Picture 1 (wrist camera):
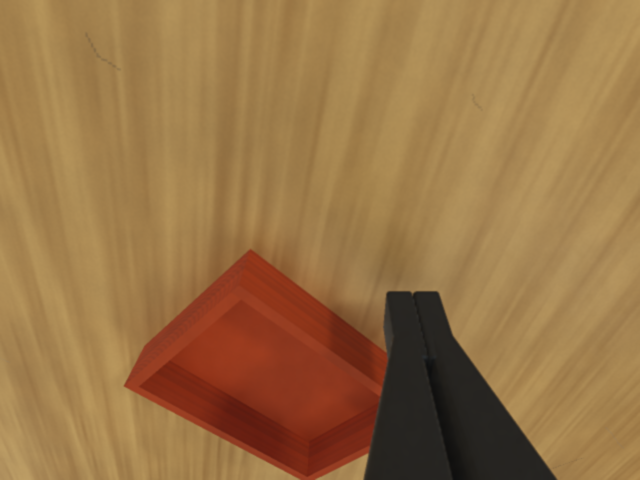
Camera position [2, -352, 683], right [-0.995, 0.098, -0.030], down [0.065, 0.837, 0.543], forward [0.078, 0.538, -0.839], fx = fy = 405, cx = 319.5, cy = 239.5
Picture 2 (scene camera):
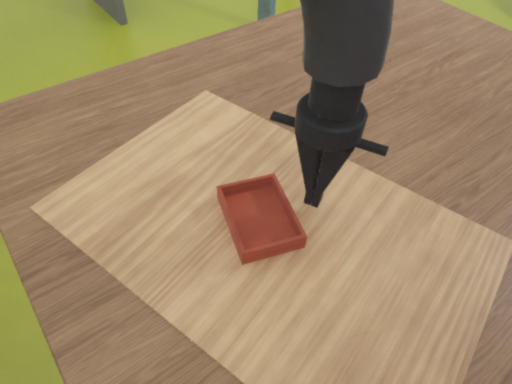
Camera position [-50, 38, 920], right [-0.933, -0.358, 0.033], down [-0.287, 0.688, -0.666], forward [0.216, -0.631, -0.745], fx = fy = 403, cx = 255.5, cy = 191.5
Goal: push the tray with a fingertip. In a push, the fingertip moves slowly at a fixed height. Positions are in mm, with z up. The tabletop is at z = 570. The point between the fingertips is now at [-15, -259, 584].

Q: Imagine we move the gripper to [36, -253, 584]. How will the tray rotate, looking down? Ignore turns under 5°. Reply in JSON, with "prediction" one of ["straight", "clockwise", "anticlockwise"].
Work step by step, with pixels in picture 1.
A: The push goes from [410, 310] to [259, 329].
In picture 1, it goes mostly left.
The center of mass is at [283, 375]. Projected to the push's height, it's at [281, 392].
The push's line passes above the center of mass.
Pushing left, above the center of mass, turns it counterclockwise.
Answer: {"prediction": "anticlockwise"}

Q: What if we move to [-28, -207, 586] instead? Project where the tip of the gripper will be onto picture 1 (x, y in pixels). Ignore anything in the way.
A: [441, 409]

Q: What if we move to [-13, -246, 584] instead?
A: [402, 338]
